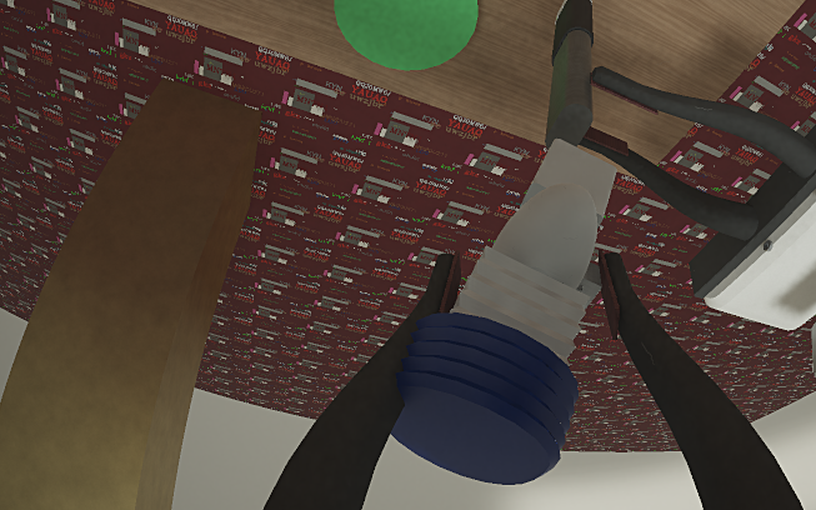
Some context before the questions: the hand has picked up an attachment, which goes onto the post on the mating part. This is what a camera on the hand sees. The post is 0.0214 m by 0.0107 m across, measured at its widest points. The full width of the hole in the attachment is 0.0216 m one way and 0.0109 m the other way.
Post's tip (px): [568, 130]
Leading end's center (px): [566, 190]
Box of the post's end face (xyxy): [545, 104, 592, 155]
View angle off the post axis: 34.6°
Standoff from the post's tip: 23.8 mm
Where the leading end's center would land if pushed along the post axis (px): [568, 142]
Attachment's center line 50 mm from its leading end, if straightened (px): [558, 337]

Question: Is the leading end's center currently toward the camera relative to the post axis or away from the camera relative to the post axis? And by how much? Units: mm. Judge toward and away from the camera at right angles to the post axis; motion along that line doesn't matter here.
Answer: Away, 4.6 mm

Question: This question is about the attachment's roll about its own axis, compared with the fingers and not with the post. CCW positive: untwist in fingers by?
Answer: +21.2°

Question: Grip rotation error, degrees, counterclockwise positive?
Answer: -21.2°

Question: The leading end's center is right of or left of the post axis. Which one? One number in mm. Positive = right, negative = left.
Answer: 0.2

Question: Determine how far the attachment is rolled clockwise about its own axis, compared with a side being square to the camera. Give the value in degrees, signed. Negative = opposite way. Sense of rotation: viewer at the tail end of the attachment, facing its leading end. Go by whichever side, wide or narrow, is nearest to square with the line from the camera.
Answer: 5.3

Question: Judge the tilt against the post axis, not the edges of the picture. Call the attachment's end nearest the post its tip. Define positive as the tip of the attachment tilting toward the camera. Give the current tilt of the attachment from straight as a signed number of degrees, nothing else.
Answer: -4.9

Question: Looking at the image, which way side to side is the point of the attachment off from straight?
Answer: Right

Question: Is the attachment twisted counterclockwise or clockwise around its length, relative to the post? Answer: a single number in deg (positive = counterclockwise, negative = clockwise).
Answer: 3.8

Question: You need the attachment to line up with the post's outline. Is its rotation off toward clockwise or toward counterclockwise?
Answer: It's off toward counterclockwise.
